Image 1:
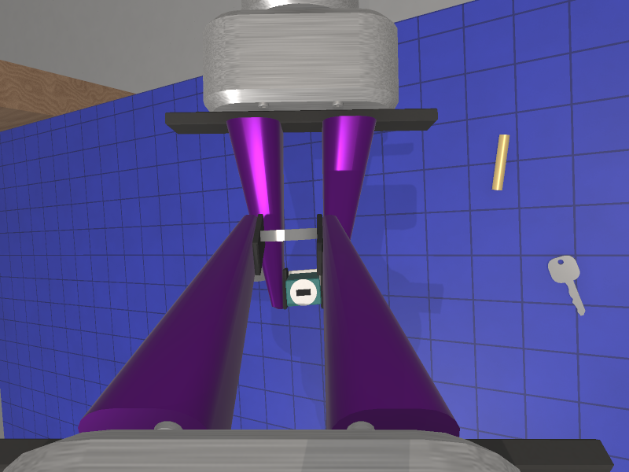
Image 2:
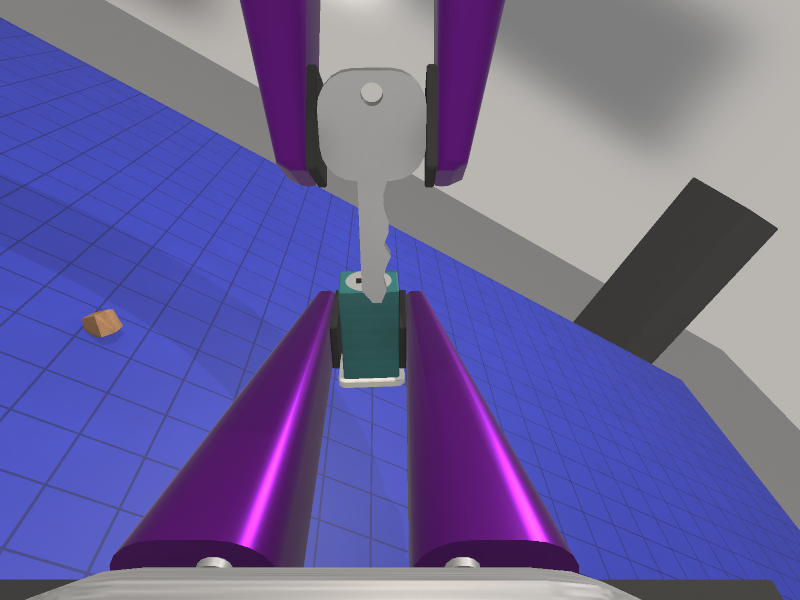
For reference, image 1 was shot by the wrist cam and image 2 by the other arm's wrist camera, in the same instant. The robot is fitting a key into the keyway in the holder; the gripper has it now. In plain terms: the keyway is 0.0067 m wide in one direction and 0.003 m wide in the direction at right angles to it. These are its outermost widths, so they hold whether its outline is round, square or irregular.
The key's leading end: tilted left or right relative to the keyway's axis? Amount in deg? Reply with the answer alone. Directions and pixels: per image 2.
0°

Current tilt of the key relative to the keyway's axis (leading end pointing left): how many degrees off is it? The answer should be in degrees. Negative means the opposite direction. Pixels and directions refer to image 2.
0

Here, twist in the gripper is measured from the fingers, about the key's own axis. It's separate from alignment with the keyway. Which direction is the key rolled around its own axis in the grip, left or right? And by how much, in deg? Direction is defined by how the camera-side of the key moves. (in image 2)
3° right

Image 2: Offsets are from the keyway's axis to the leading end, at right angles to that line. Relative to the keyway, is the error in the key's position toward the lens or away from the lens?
Toward the lens

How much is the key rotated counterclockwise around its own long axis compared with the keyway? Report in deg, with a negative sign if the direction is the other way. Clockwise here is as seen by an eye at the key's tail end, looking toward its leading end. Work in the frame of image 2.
-1
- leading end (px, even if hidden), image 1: (293, 232)
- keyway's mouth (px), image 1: (303, 292)
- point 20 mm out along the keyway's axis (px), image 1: (302, 299)
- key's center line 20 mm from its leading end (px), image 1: (291, 233)
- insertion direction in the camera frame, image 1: [0.00, -0.02, 1.00]
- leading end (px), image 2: (377, 299)
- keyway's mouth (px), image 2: (368, 280)
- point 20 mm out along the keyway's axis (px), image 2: (366, 210)
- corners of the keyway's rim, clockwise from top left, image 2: (356, 278), (380, 277), (381, 282), (356, 283)
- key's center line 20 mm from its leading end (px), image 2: (374, 213)
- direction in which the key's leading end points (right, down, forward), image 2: [0.00, 0.87, 0.49]
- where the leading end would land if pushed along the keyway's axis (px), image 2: (378, 337)
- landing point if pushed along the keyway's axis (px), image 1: (294, 232)
